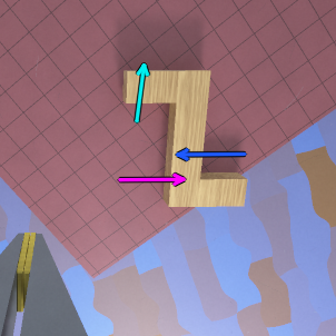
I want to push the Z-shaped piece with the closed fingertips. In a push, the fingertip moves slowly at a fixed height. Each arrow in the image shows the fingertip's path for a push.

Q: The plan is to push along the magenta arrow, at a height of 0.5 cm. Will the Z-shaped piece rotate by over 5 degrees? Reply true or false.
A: true
